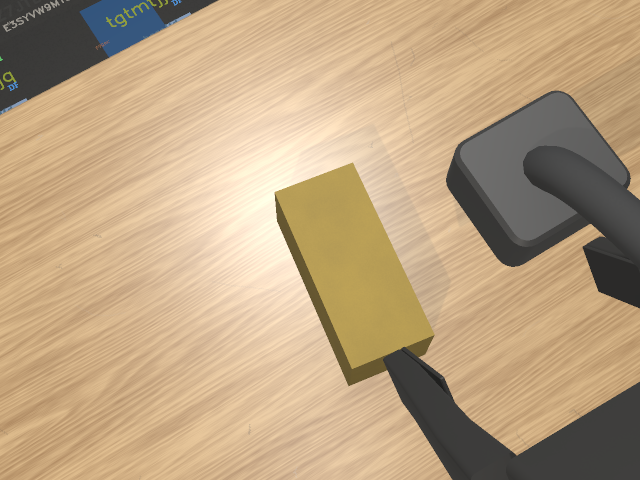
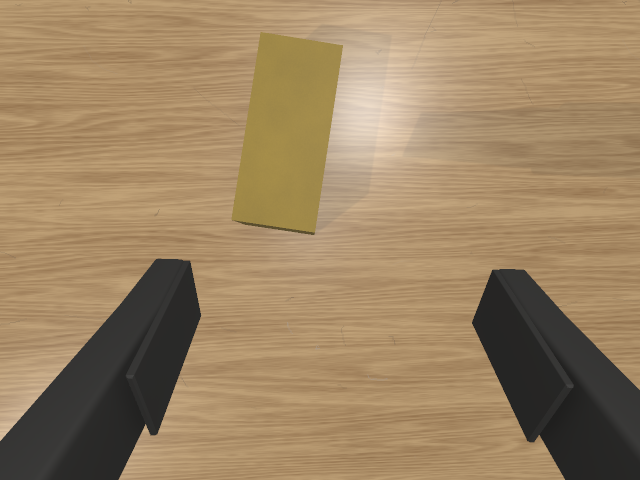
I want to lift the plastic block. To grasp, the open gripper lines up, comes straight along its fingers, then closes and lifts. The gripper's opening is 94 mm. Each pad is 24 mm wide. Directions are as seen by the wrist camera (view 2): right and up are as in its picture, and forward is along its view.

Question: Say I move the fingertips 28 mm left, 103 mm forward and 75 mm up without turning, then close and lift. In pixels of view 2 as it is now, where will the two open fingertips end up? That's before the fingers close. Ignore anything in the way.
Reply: (208, 143) and (361, 149)

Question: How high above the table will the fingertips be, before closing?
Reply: 35 mm

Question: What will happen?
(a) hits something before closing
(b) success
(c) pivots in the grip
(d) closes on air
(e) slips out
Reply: b
